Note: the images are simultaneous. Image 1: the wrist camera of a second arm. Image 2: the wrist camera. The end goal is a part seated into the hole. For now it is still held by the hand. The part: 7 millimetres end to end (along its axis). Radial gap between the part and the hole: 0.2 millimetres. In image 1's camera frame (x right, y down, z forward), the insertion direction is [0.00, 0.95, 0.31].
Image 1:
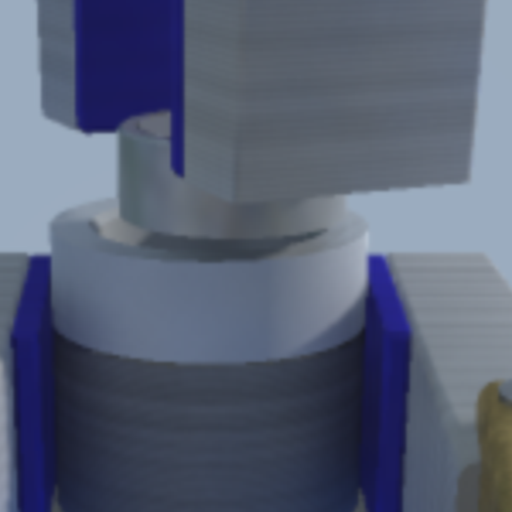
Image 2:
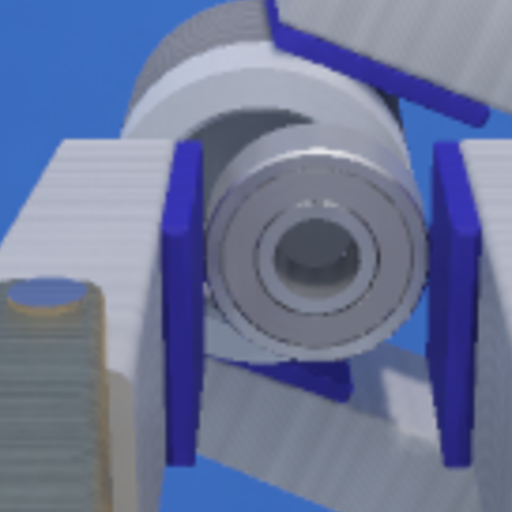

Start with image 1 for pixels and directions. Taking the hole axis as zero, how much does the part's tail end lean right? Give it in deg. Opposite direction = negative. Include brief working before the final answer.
Leading end at (232, 212)
10 mm back along its center line: (233, 85)
If it were straight, that would be at (233, 85)
The difference has a component of 0.0 px right
At about 12.91 px/mm, that's 0.0 / 12.91 = 0.0 mm
Its tail end leans asin(0.0 / 10) = 0° that way
Answer: 0
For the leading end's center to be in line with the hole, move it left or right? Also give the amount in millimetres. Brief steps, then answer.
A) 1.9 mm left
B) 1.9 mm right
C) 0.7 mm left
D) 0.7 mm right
Leading end at (232, 212), hole at (208, 223)
Gap along the axis ≈ 1.8 mm
Pushed straight in, it lands at (232, 234)
Its miss has a component of 23.4 px right
Scale that way ≈ 12.37 px/mm
Offset = 23.4 / 12.37 = 1.9 mm
Answer: A
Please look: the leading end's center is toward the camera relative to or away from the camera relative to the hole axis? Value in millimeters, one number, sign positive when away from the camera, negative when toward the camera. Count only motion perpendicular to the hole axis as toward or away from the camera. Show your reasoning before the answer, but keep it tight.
Image 1: leading end at (232, 212), hole at (208, 223)
Image 2: leading end at (315, 228), hole at (260, 220)
Let g be the gap along the axis, d the offset away from image 1's camera, and s the offset to the right in image 1
s ≈ 1.9 mm
In image 1 it looks 0.9 mm out along the axis: 0.97 g + 0.22 d = 0.9
In image 2 it looks 4.6 mm across the axis (right is positive): -0.93 d + 0.37 s = 4.6
Solving: g = 1.9 mm, d = -4.2 mm
Answer: -4.2
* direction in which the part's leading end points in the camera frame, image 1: [0.00, 0.95, 0.31]
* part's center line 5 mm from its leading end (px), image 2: (316, 250)
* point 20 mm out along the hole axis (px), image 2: (256, 316)
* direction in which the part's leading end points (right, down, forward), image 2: [0.00, -0.38, 0.92]
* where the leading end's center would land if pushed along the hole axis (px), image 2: (315, 220)
